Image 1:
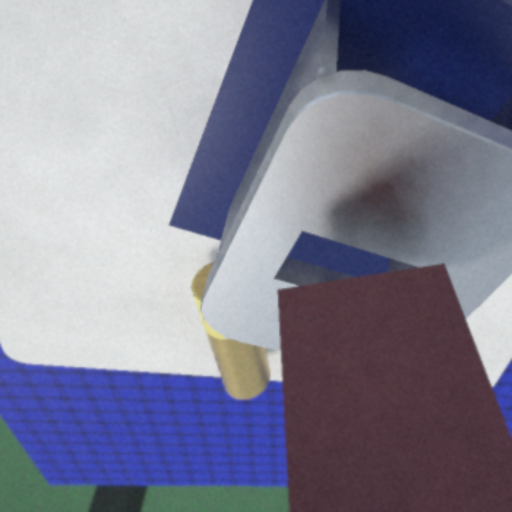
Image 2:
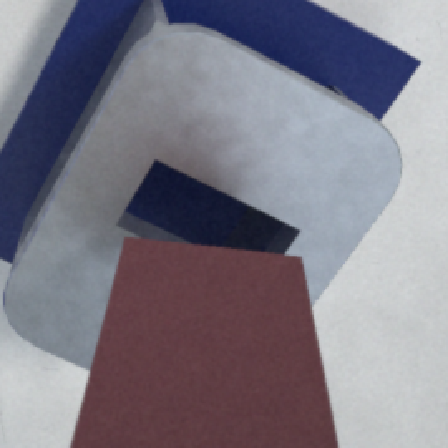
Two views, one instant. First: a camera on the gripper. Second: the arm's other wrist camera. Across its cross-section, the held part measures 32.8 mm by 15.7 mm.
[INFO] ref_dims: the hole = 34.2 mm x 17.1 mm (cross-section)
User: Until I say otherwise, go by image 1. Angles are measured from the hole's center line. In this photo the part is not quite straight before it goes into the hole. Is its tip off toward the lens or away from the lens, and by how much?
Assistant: Away from the lens, 2.1°
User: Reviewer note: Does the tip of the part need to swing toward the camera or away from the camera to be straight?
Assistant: The tip needs to swing 2.1° toward the camera.
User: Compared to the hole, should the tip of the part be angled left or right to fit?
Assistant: Right.
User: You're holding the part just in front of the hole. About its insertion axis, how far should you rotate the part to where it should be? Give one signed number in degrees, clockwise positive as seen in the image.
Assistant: +27.2°
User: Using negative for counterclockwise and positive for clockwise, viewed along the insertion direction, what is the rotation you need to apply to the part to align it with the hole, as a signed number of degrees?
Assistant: +27.2°
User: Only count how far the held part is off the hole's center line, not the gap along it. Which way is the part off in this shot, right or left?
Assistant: It's off to the right.
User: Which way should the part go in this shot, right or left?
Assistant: It should go left.
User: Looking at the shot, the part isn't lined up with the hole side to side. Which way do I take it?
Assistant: Left
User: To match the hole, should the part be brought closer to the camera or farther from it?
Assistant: Farther
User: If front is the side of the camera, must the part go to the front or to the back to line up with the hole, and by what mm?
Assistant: To the back, 5 mm.
